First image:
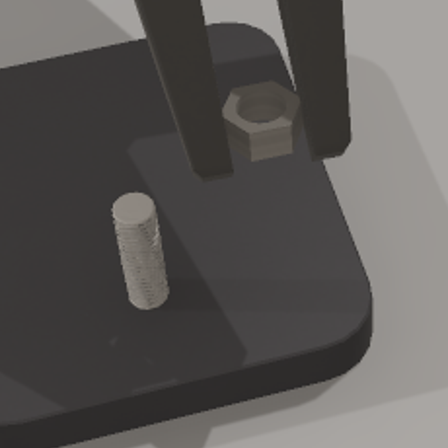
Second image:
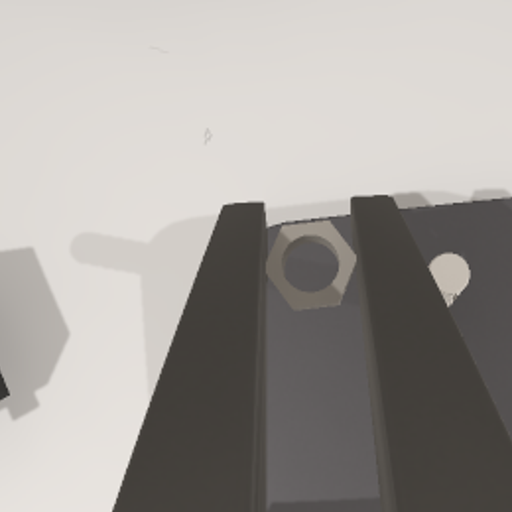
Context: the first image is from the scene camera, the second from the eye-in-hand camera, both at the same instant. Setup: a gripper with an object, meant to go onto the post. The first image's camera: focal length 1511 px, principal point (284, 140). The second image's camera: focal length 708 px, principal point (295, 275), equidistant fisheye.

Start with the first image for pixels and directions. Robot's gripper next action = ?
Tilt the object's upper end 6 deg toward the viewer, pivoting on its leading end. Shift the object 1.86 cm to the left and 0.19 cm toward the viewer. Then guide it straight on.
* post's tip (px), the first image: (133, 207)
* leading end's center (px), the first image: (263, 136)
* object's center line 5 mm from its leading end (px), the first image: (261, 107)
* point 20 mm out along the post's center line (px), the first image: (114, 104)
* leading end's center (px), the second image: (311, 269)
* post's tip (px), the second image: (449, 272)
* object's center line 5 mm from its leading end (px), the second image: (310, 263)
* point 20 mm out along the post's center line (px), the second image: (478, 229)
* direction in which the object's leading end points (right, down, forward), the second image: [0.06, 0.13, 0.99]
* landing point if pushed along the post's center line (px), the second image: (313, 285)
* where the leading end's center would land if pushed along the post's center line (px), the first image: (266, 179)
